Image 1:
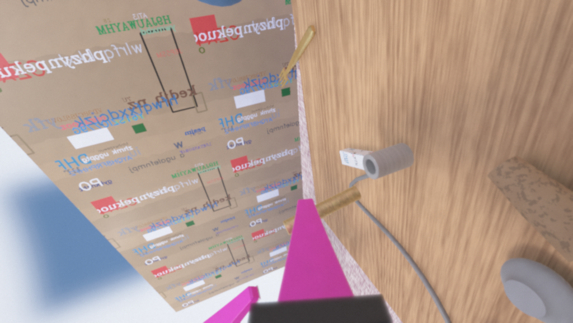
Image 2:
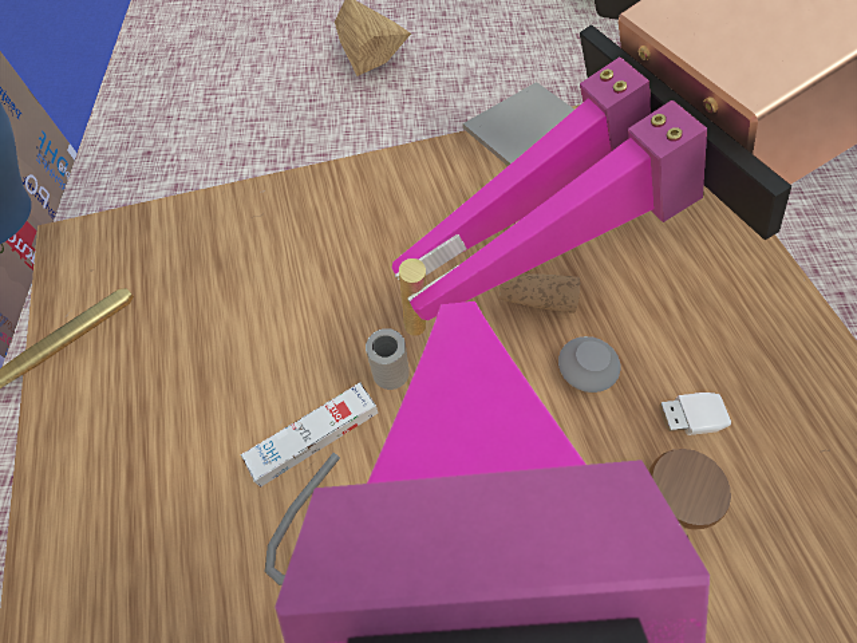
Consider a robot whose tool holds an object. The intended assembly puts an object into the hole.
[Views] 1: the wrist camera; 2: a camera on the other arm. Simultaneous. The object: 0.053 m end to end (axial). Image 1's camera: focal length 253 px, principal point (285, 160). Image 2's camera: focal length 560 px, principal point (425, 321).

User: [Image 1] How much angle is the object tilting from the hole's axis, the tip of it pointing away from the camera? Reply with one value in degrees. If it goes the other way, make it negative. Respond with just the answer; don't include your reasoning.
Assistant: -6

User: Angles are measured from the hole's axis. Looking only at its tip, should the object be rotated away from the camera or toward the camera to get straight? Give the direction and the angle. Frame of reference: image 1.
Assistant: Away from the camera, 6°

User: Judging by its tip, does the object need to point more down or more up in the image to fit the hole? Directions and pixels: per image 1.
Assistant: down

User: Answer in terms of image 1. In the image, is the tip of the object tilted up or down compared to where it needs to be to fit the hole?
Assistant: up

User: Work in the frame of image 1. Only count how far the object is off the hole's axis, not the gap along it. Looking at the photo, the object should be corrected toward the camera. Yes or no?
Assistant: No

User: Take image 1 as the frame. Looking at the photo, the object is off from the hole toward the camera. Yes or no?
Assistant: Yes
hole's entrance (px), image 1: (370, 167)
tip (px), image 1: (356, 192)
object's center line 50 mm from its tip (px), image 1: (290, 226)
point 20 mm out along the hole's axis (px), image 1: (346, 175)
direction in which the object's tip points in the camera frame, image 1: [0.90, -0.41, 0.15]
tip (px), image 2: (415, 325)
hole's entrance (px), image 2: (385, 345)
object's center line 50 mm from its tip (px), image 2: (412, 274)
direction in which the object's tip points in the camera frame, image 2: [0.00, 0.37, 0.93]
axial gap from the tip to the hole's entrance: 20.8 mm
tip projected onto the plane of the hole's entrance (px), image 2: (417, 347)
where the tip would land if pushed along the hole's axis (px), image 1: (382, 182)
